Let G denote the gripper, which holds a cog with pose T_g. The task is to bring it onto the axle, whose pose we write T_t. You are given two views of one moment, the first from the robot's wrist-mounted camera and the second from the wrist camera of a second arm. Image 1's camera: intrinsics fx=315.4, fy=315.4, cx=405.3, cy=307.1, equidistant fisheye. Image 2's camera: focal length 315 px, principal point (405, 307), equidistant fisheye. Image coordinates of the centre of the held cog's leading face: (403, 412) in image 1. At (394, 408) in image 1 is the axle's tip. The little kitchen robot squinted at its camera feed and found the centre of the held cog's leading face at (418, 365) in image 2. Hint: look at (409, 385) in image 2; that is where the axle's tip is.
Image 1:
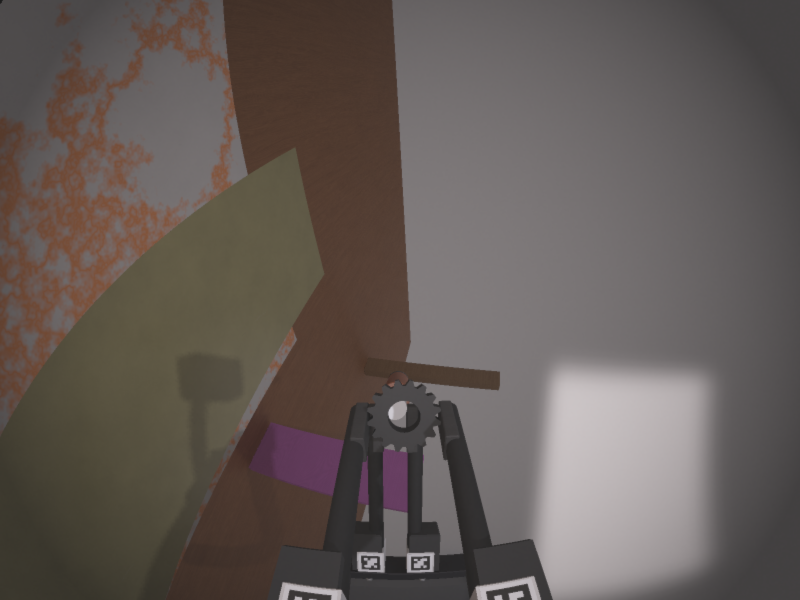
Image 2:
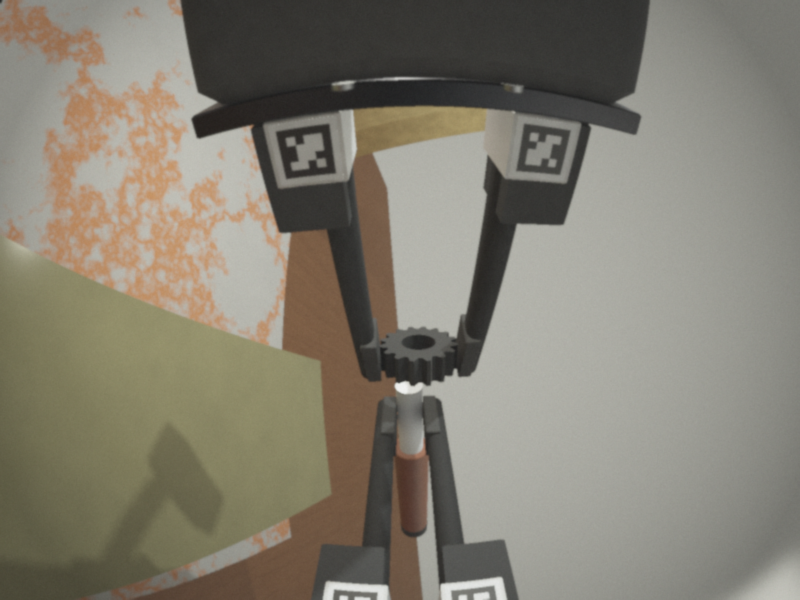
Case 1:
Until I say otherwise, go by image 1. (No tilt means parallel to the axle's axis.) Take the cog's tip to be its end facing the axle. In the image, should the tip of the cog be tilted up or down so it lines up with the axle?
up
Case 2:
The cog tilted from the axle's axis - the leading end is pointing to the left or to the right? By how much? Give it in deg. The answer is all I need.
Left, 1°
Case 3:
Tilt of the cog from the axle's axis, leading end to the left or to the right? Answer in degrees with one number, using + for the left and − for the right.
1
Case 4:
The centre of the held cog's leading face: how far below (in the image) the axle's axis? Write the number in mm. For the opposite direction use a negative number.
0.1
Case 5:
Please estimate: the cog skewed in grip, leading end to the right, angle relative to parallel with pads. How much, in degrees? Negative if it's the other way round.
-1
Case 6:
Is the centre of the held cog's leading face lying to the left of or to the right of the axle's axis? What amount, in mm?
Right, 4.9 mm
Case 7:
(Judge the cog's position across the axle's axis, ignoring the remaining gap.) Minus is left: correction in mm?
-4.9 mm
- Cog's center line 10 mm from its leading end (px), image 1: (404, 416)
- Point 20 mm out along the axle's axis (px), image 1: (393, 415)
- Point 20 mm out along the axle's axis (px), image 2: (407, 350)
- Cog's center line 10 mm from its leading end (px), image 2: (418, 346)
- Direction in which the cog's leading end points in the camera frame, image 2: [0.02, 0.94, 0.34]
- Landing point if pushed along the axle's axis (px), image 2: (418, 385)
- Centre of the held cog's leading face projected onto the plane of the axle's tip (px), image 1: (403, 408)
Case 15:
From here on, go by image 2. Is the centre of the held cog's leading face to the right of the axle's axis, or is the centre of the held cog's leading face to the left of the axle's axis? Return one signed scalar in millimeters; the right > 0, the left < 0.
4.9
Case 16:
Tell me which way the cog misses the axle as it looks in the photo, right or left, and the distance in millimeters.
Right, 4.9 millimeters
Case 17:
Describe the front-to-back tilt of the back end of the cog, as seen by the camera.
Leaning away from the camera
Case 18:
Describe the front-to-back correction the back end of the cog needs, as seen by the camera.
Leaning toward the camera
